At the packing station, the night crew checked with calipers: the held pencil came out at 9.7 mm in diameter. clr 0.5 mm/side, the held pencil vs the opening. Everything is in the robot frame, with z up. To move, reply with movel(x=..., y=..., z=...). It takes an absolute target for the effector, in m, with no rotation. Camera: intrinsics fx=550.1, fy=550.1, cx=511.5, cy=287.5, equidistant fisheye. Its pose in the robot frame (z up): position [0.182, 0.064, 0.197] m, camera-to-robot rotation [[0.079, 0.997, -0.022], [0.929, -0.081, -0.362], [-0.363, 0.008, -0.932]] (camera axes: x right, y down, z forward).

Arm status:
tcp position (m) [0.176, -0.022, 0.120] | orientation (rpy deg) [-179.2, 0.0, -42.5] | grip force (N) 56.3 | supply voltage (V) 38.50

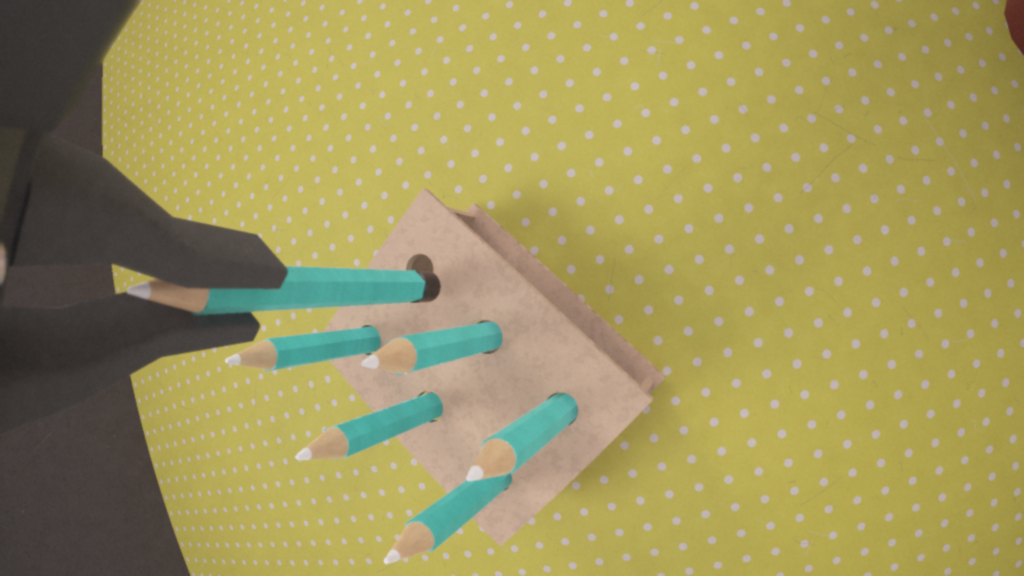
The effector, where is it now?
[0.176, -0.022, 0.120]
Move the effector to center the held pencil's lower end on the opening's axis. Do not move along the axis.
movel(x=0.170, y=-0.029, z=0.120)
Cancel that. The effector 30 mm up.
movel(x=0.176, y=-0.022, z=0.150)
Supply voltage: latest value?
38.50 V
